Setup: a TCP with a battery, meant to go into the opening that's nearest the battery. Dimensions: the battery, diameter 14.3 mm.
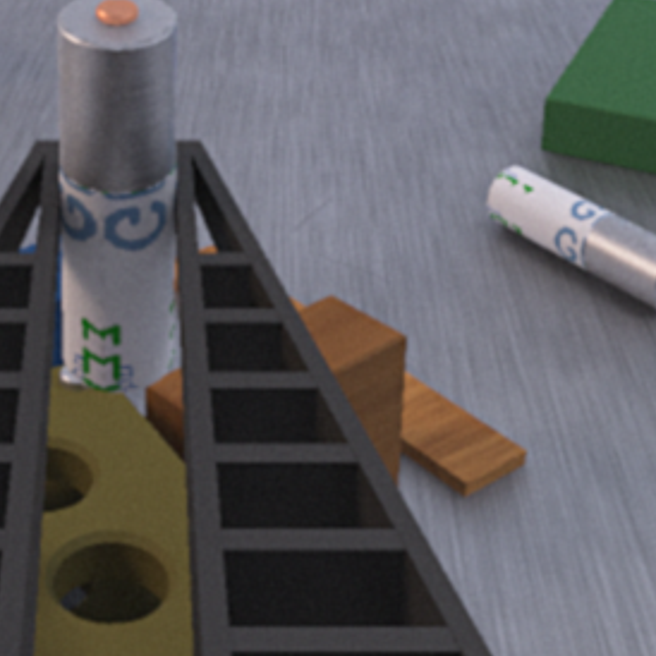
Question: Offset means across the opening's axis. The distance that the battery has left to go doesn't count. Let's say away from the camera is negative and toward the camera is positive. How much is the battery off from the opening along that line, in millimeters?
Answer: -1 mm
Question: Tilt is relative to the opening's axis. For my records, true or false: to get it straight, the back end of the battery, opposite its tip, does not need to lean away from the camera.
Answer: False
